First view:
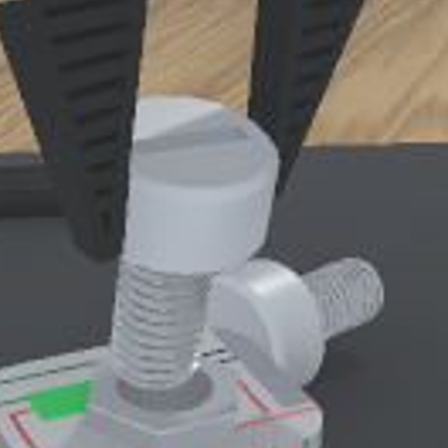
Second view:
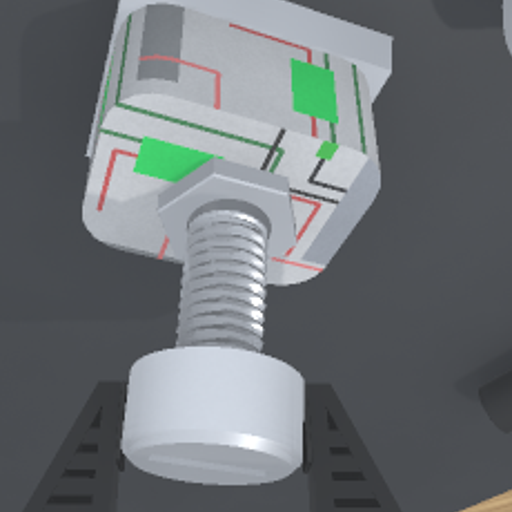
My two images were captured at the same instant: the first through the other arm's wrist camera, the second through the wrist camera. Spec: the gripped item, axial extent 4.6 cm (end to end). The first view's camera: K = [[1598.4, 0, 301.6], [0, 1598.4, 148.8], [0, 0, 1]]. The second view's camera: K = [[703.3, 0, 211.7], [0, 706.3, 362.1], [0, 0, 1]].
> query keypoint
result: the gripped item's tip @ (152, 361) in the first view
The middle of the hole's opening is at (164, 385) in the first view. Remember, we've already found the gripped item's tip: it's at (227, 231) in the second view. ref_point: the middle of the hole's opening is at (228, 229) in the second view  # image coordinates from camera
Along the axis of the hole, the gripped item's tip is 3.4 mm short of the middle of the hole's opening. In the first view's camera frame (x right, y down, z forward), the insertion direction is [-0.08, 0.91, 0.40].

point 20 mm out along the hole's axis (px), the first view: (170, 284)
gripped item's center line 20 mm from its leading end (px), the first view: (166, 269)
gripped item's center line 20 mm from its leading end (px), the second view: (220, 326)
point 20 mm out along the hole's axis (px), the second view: (227, 312)
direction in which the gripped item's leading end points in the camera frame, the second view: [0.07, -0.92, 0.38]
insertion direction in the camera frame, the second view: [0.03, -0.85, 0.52]
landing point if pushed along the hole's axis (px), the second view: (228, 218)
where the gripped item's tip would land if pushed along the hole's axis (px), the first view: (151, 378)
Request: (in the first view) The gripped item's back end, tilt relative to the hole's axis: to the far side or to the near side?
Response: near side
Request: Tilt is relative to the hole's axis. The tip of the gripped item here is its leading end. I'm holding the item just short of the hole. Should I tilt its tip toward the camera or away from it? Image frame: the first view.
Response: Toward the camera.
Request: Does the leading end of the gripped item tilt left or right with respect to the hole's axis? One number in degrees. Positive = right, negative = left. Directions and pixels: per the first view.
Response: -4.7
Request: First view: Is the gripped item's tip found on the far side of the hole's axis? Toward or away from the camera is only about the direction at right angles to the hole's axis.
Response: yes
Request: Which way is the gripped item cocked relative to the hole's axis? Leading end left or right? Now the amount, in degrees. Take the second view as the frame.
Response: right, 2.4°
